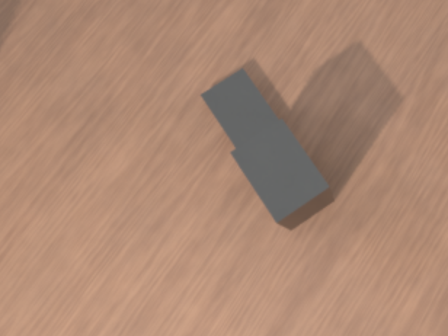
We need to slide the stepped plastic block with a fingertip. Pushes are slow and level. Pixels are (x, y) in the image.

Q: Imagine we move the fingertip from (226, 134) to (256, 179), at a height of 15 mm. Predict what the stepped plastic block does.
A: It slides, and turns counterclockwise by about 10° (seen from above).

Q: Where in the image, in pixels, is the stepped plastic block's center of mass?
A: (279, 167)

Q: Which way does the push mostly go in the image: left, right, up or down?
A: down
